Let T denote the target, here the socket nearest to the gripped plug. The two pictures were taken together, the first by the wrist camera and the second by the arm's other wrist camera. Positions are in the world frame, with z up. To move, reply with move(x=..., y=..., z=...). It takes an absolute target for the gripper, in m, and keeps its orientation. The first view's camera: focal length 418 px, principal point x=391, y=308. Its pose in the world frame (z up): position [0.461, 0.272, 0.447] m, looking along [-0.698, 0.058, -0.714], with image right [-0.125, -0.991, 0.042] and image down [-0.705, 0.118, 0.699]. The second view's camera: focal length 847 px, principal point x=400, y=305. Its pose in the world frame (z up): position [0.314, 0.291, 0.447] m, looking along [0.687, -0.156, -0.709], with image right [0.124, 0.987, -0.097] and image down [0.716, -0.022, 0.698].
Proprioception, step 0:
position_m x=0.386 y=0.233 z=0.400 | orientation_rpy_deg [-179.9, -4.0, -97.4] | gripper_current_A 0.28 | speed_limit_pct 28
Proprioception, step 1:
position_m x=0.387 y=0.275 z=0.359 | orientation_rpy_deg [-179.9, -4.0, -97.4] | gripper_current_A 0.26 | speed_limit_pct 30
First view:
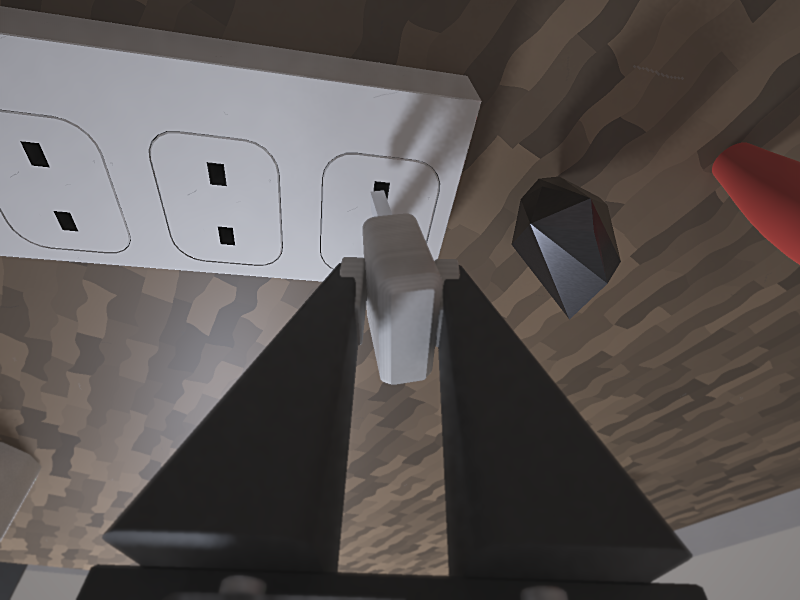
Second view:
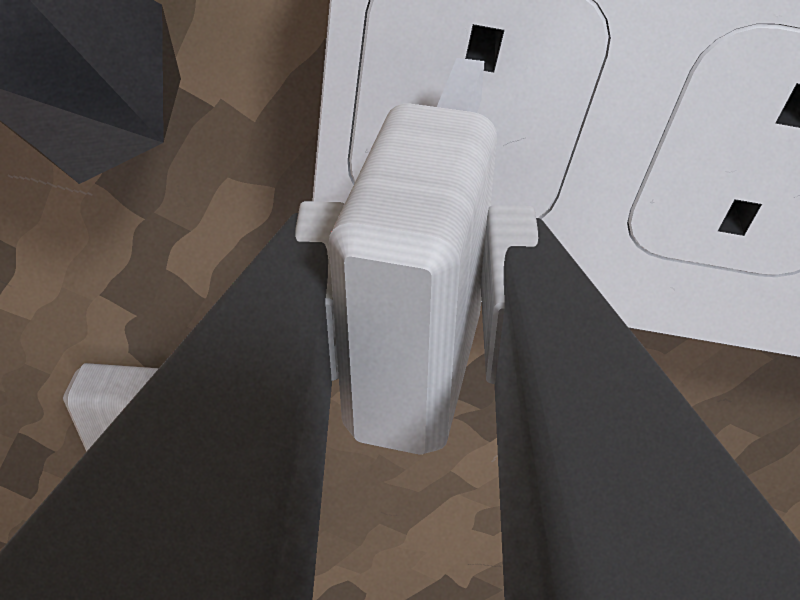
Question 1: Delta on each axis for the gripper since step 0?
x=0.001 y=0.042 z=-0.041
